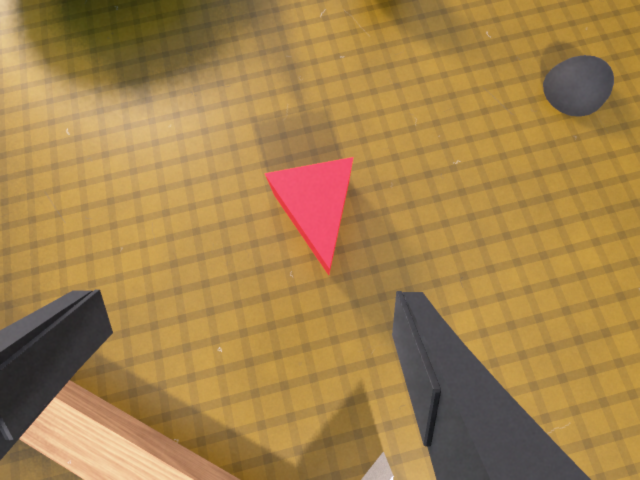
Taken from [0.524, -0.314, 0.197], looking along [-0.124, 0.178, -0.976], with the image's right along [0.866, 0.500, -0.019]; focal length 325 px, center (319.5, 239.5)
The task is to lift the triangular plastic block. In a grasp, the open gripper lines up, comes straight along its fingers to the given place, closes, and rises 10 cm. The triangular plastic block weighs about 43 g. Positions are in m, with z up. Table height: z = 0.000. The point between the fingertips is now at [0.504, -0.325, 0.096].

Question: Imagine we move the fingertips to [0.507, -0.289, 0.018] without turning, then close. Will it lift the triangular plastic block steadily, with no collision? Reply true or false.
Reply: true
